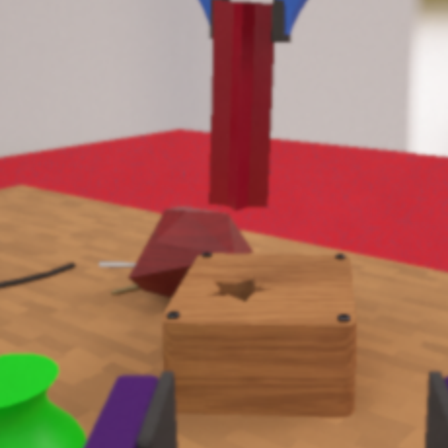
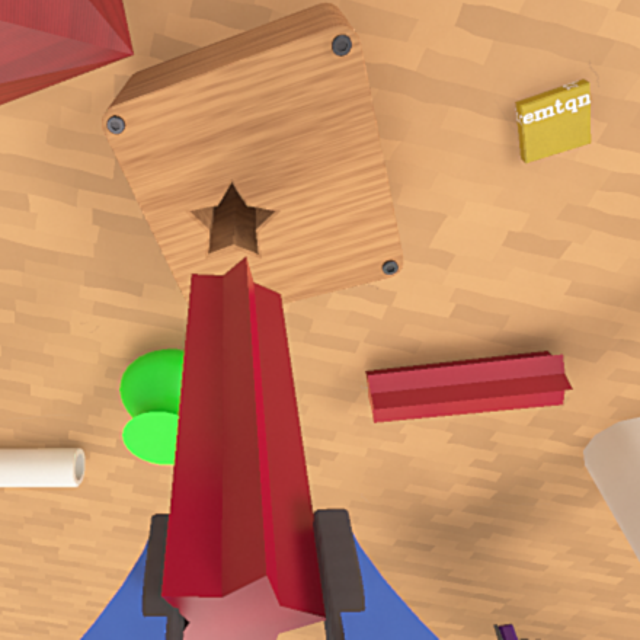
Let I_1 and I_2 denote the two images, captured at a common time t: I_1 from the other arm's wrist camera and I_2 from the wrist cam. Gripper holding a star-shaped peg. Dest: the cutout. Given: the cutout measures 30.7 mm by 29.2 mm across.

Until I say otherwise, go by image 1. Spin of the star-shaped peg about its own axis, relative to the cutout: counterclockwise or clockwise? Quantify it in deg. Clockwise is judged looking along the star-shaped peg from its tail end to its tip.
Clockwise, 16.7 deg
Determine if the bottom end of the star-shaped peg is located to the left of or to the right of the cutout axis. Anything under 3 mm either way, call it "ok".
ok
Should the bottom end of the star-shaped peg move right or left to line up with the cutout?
Left
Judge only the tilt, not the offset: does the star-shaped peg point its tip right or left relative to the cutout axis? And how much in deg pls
Left, 3.1 deg
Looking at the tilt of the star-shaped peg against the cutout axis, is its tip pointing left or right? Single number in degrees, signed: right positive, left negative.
-3.1
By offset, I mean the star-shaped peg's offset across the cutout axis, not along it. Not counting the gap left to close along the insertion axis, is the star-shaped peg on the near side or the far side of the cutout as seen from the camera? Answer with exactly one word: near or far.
near
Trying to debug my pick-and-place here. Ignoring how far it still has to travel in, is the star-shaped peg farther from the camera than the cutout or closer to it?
Closer
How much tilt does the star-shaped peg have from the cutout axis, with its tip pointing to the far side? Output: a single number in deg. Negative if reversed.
0.5
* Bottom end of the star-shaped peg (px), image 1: (239, 203)
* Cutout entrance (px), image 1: (238, 288)
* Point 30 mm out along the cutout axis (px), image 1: (237, 228)
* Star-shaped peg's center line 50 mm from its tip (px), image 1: (243, 95)
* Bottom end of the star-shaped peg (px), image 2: (232, 295)
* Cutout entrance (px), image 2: (232, 224)
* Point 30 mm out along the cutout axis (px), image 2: (228, 270)
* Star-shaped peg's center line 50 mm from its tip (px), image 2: (235, 425)
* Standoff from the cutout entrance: 42.3 mm
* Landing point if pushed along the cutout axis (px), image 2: (237, 226)
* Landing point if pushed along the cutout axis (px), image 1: (241, 289)
